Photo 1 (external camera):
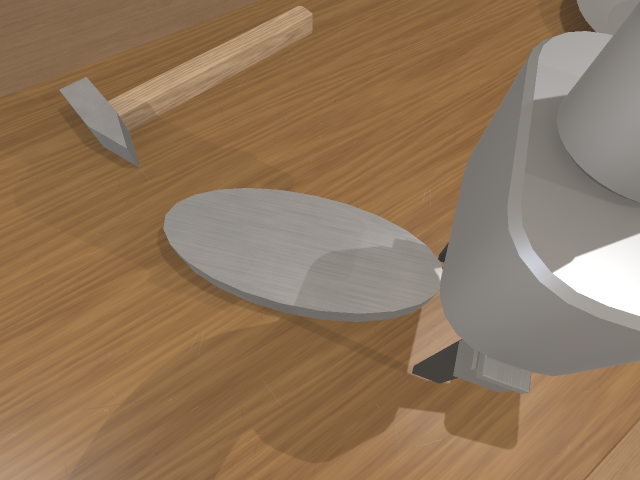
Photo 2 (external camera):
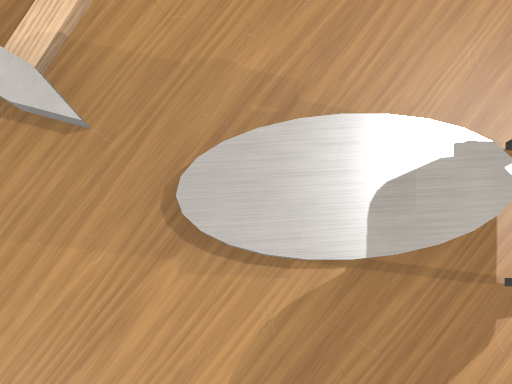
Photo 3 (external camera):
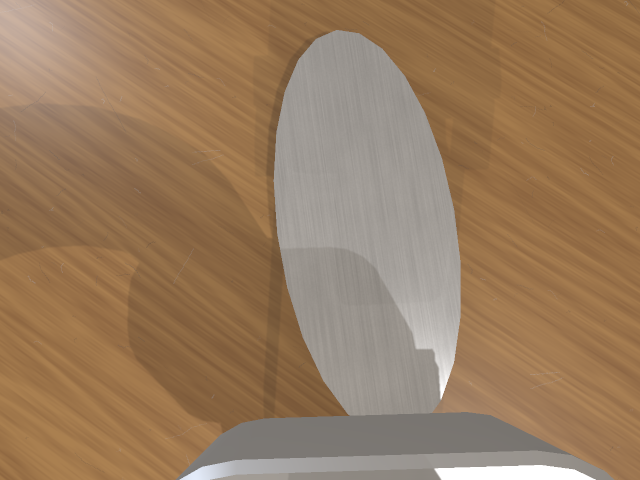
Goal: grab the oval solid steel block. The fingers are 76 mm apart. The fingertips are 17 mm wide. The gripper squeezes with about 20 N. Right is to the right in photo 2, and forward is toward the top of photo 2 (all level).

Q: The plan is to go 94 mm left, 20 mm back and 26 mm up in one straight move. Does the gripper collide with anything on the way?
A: Yes
